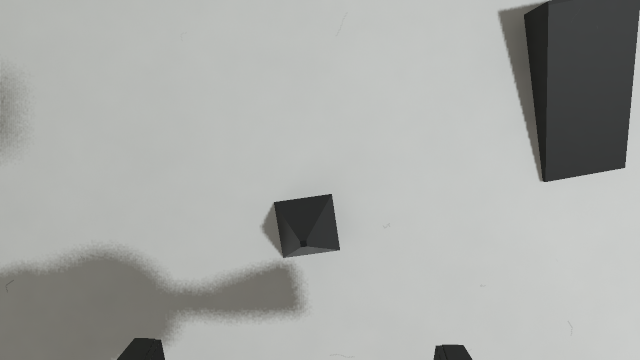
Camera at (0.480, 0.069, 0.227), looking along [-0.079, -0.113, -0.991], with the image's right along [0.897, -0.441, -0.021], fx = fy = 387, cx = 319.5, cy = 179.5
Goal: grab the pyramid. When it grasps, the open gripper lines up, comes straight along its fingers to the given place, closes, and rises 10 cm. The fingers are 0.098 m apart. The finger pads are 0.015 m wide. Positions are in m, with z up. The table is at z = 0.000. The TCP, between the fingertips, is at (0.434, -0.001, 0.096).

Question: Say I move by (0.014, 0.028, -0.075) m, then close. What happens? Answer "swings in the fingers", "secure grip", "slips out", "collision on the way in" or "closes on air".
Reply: secure grip
